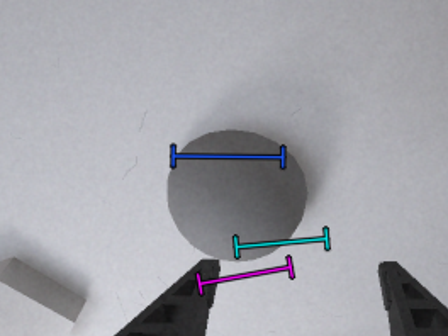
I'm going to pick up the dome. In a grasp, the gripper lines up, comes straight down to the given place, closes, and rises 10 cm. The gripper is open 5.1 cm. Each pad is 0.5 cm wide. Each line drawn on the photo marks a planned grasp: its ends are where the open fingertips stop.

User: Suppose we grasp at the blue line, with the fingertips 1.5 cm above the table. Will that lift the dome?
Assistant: No.
